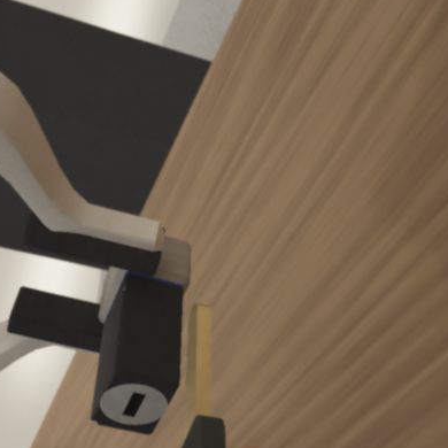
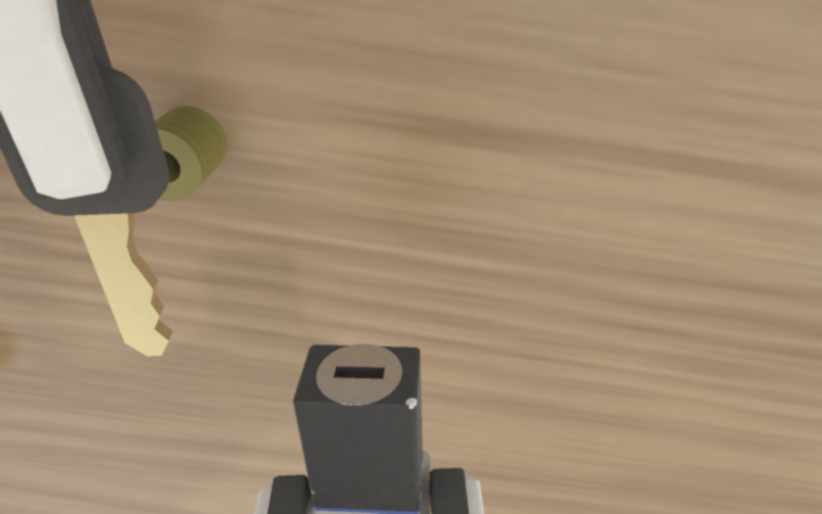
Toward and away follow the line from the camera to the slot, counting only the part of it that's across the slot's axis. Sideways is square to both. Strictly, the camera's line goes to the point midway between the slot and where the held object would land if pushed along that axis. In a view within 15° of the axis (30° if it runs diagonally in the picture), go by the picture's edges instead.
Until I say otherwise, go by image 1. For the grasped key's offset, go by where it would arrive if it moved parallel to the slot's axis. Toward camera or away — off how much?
32.2 mm toward the camera.
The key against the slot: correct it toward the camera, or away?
away
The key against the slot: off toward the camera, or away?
toward the camera
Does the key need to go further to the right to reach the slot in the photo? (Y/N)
N
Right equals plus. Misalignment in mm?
11.2 mm
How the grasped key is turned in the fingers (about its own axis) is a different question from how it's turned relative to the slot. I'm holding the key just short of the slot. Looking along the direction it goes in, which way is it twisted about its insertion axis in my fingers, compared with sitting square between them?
Clockwise
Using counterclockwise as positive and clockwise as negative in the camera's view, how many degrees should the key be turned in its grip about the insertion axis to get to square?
+18.7°
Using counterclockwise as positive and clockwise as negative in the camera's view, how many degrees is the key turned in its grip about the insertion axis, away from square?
-18.7°
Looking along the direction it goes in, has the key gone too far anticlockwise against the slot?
Yes
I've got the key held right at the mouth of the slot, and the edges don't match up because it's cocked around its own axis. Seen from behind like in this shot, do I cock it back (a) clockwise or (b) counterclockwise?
a
